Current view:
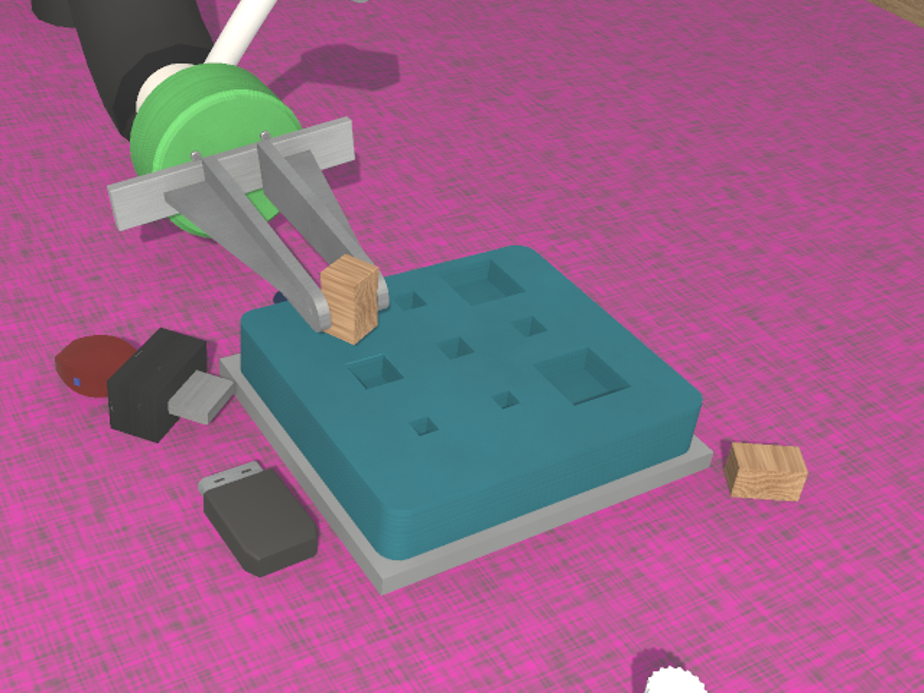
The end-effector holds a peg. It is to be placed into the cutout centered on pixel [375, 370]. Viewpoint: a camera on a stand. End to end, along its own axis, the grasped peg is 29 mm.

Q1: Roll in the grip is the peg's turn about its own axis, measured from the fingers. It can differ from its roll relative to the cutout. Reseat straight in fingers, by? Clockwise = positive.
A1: +28°
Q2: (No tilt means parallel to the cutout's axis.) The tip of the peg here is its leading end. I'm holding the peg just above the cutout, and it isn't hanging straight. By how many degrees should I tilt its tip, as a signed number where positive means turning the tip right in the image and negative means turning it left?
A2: -3°
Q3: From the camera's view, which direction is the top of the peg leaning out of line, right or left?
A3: Left
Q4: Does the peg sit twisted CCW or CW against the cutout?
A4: It sits twisted 26° CCW.
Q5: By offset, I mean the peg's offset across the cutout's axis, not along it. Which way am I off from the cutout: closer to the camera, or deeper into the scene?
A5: Deeper into the scene.
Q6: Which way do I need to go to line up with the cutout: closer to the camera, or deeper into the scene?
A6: Closer to the camera.
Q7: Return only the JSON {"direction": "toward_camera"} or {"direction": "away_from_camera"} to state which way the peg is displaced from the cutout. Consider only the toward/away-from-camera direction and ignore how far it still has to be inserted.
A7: {"direction": "away_from_camera"}
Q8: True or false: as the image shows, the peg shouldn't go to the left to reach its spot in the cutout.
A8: True
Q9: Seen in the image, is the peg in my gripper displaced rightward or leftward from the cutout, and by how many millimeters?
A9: Leftward, 11.6 mm
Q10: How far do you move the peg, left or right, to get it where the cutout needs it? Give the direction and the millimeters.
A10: 11.6 mm right
